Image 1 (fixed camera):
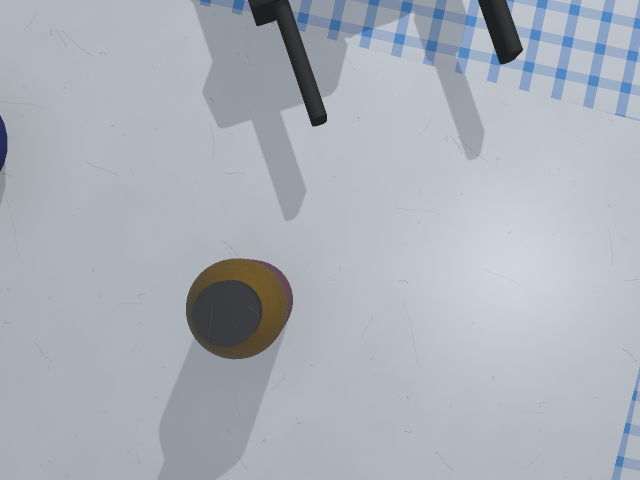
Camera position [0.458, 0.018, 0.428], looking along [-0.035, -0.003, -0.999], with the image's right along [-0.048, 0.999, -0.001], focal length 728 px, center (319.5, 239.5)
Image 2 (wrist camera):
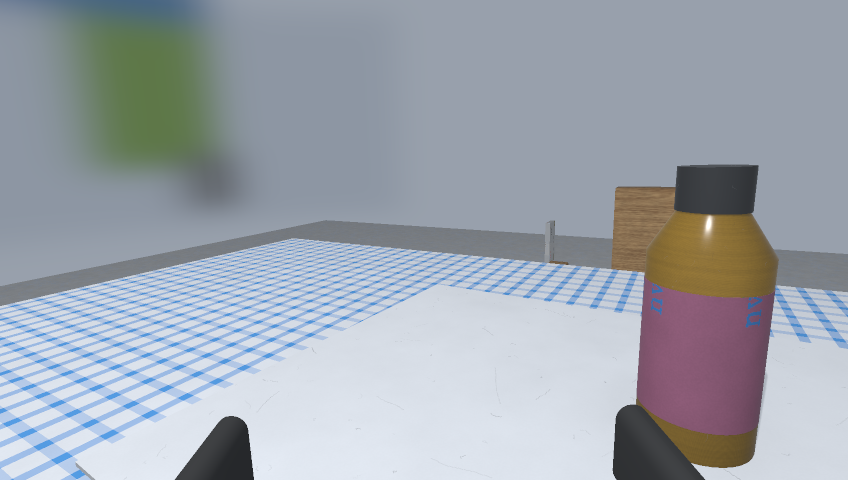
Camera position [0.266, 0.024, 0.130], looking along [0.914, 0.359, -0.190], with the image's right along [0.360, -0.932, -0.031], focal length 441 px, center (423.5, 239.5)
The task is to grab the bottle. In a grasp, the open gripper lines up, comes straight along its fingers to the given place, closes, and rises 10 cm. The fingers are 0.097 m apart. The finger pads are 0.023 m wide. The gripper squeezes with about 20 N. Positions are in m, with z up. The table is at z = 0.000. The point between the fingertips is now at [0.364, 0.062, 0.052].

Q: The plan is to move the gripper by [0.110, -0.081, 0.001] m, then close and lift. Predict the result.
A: It's held firmly, and lifts cleanly.
